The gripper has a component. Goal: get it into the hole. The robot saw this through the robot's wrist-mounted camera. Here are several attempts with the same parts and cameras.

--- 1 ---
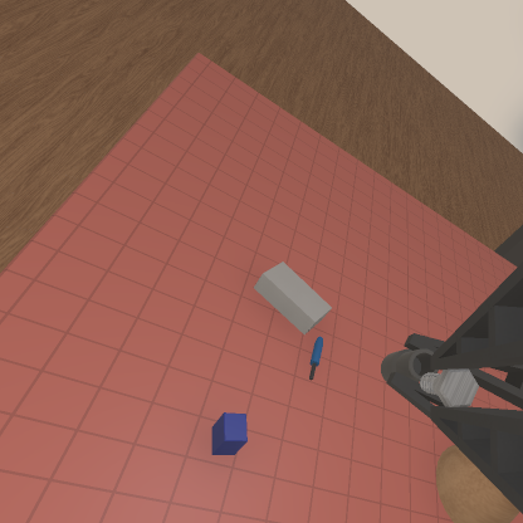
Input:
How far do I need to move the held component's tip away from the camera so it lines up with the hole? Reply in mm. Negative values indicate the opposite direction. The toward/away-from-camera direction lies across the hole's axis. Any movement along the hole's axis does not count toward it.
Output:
-1.1
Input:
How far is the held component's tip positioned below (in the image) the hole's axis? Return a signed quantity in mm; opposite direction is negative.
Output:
+7.1
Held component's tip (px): (429, 382)
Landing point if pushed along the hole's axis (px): (428, 382)
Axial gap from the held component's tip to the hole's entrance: 0.4 mm

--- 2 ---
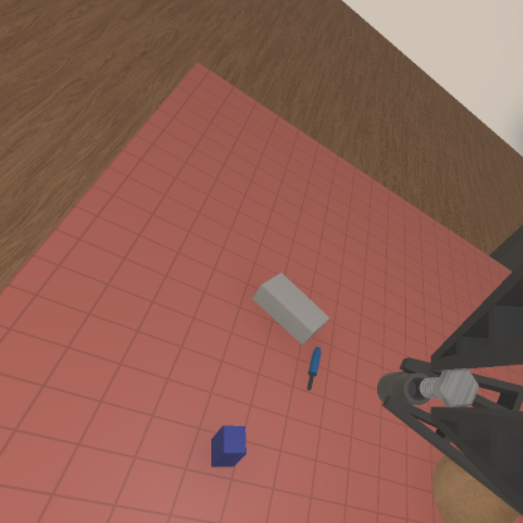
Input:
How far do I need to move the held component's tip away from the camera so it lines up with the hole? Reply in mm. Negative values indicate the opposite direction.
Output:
-1.4
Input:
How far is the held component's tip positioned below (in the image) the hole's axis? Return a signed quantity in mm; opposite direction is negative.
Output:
-0.4
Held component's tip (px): (428, 387)
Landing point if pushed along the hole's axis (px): (422, 388)
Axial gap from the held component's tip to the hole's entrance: 7.3 mm

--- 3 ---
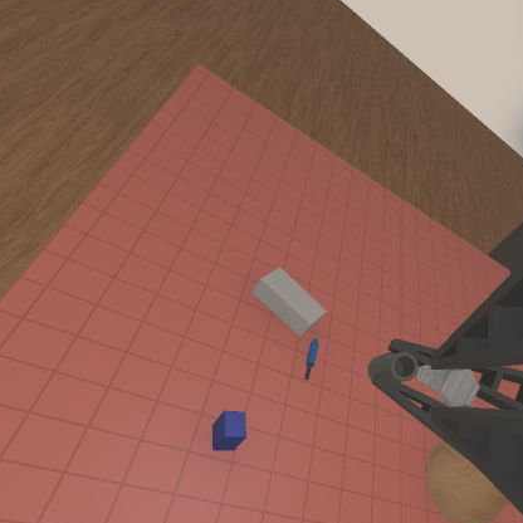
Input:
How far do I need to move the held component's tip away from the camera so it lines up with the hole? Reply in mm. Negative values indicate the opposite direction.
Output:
-0.6
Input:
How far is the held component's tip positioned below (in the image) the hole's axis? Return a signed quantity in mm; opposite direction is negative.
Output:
+4.4
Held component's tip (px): (426, 374)
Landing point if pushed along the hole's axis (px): (406, 376)
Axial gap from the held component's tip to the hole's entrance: 24.6 mm
